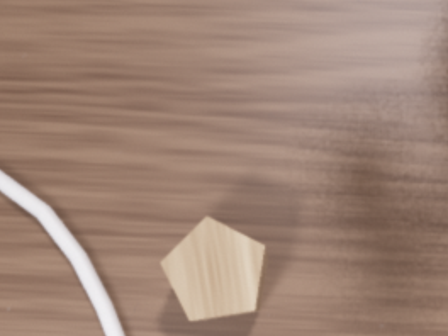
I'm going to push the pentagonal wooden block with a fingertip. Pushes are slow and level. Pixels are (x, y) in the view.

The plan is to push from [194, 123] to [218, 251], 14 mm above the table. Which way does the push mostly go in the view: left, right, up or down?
down

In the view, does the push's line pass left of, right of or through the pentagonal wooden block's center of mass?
Through it

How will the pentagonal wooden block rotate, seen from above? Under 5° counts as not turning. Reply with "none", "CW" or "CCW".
none
